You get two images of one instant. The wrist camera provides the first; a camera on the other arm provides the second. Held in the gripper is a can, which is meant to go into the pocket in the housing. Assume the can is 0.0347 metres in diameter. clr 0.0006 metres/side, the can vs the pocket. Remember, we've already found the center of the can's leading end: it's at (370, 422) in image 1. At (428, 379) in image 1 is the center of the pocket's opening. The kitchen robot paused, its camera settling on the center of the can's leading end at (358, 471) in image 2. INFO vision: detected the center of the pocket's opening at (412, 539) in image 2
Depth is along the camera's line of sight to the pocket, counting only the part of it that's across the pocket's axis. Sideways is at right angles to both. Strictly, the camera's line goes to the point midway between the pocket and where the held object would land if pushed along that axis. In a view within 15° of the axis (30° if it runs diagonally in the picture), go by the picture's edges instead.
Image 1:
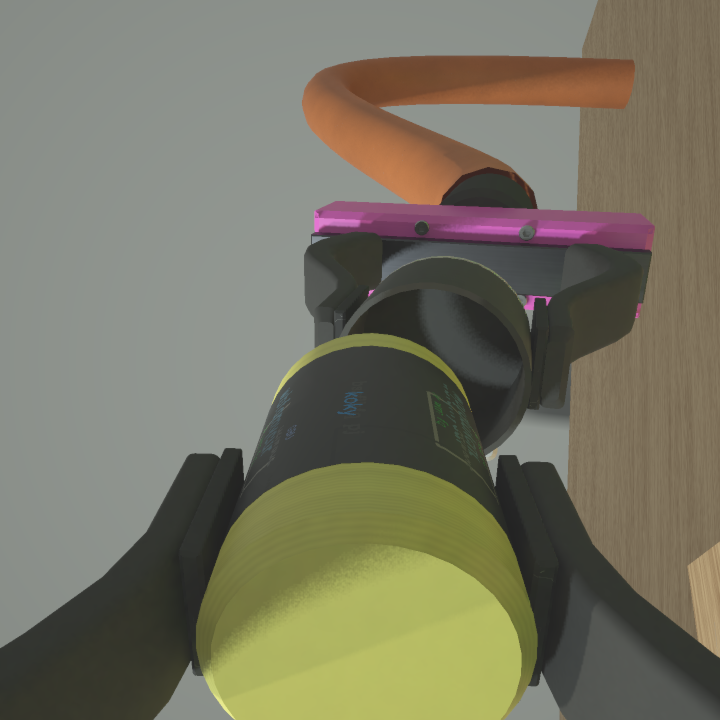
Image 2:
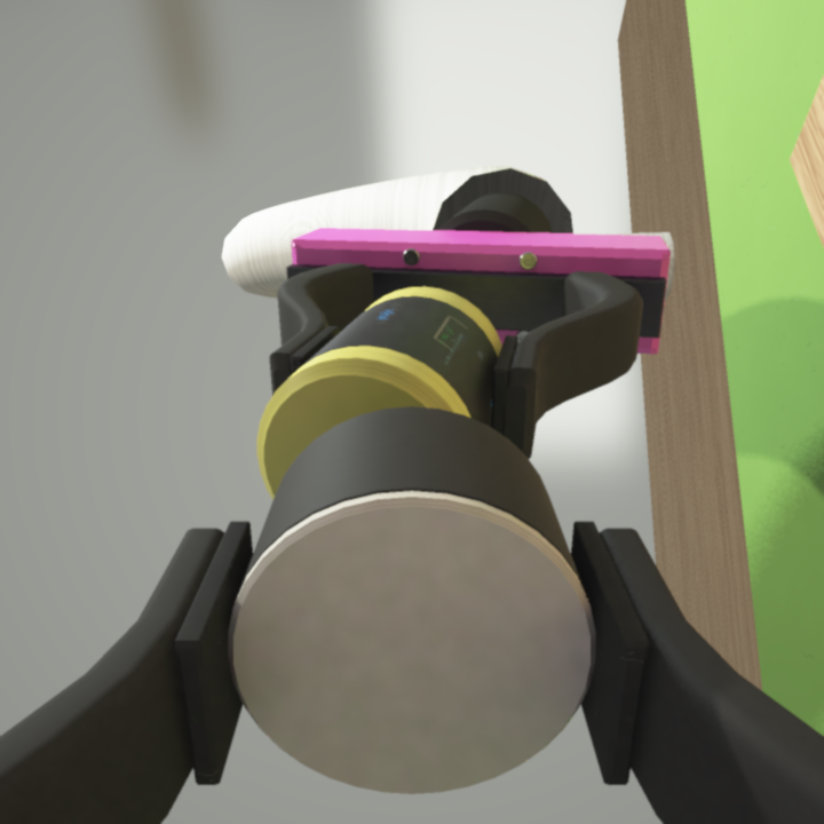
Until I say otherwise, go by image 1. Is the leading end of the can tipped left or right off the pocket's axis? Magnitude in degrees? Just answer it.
12° left

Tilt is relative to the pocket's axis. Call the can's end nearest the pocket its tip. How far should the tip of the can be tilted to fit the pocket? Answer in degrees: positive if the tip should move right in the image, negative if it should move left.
+12°

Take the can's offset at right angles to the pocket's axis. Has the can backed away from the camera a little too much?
Yes

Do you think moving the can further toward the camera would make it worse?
No

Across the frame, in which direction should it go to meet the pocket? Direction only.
right

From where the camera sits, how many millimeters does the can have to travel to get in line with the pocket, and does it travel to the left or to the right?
6.6 mm, to the right
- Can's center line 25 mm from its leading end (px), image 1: (368, 506)
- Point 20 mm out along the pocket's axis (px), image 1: (411, 426)
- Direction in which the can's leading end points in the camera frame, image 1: [0.03, -0.38, 0.93]
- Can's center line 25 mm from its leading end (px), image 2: (397, 410)
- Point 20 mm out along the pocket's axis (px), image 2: (412, 472)
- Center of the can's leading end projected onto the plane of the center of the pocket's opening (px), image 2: (351, 519)
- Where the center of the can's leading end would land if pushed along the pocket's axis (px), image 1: (387, 389)

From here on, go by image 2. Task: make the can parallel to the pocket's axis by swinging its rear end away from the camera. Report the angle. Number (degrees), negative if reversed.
+2

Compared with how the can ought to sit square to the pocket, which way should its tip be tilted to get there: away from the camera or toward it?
Toward it
